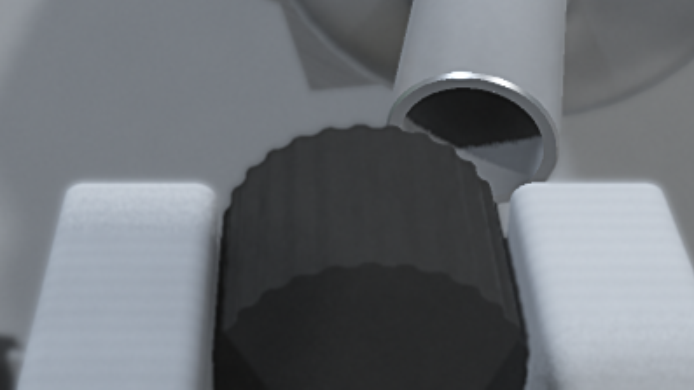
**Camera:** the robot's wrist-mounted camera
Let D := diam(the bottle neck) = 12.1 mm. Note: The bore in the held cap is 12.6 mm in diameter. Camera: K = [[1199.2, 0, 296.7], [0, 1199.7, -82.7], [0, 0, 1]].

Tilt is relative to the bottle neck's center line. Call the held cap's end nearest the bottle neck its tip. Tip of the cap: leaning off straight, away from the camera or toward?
Away

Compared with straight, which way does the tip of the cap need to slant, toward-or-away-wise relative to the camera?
Toward the camera

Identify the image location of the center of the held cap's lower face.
[360, 233]

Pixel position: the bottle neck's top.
[470, 143]

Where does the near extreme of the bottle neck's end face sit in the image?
[484, 77]

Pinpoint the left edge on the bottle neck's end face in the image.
[385, 126]

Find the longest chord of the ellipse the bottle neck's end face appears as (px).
177 px

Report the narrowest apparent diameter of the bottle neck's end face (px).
131 px

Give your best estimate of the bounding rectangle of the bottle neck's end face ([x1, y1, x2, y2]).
[385, 74, 559, 208]

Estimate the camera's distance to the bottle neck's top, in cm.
8.6 cm

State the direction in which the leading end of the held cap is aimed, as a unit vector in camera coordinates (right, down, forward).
[0.00, -0.48, 0.88]

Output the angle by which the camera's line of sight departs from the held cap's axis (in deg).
44°

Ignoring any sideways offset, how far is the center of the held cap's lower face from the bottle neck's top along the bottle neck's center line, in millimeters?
10.4 mm

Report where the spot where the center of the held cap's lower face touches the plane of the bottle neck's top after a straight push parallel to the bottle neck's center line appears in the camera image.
[385, 124]

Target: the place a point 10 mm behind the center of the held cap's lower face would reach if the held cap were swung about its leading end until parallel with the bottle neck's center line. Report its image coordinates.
[330, 364]

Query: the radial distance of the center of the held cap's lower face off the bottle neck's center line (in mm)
6.1 mm

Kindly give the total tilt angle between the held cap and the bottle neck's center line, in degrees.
12°
